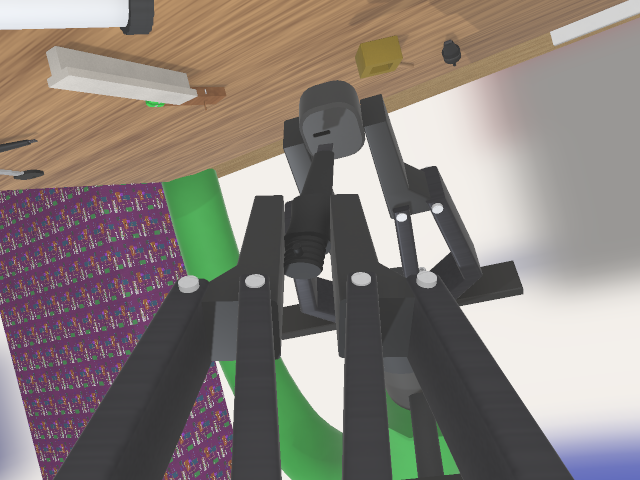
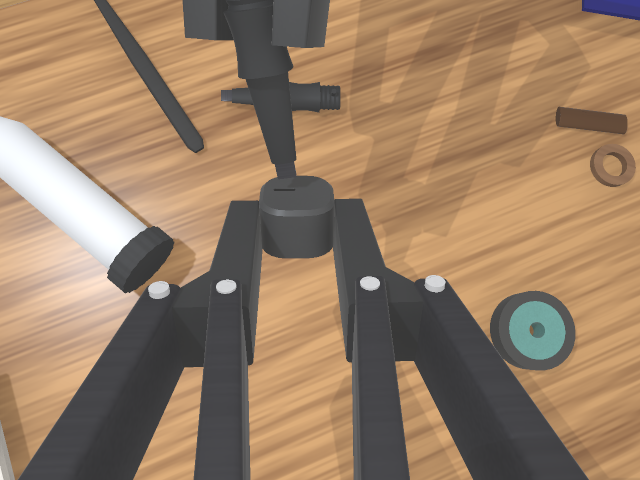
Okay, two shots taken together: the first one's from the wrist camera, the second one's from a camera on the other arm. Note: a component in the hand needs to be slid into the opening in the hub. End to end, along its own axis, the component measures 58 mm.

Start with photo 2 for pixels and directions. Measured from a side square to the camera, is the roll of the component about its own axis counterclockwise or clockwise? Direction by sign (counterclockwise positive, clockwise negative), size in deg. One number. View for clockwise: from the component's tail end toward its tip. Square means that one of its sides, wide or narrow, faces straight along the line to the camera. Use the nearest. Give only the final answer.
-8
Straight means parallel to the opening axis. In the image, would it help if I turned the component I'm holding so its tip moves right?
No
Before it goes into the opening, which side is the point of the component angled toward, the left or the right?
It's angled toward the right.
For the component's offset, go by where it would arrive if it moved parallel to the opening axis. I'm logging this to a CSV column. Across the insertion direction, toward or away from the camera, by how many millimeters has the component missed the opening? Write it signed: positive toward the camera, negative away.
2
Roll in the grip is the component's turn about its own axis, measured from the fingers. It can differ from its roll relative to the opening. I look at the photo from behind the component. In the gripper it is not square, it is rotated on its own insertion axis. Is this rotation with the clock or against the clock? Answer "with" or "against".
against
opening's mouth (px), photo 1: [321, 133]
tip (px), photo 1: [326, 144]
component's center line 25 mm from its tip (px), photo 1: [316, 192]
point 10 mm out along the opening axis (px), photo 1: [322, 150]
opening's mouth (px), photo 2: [284, 189]
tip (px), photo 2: [287, 177]
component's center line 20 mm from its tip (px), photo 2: [274, 113]
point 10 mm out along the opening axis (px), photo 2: [283, 159]
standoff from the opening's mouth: 5 mm
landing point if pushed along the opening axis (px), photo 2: [287, 192]
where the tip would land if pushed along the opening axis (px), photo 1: [325, 136]
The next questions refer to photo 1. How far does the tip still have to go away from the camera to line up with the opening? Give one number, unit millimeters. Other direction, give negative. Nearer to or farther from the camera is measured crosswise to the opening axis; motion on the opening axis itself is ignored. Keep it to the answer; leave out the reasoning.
-1
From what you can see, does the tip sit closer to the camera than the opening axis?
no
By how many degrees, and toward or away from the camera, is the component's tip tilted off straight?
2 degrees, toward the camera.
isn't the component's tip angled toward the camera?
yes
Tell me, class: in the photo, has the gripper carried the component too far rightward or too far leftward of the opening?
It has carried it too far rightward.
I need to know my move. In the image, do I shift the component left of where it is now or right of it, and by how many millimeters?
Left of it, 1 mm
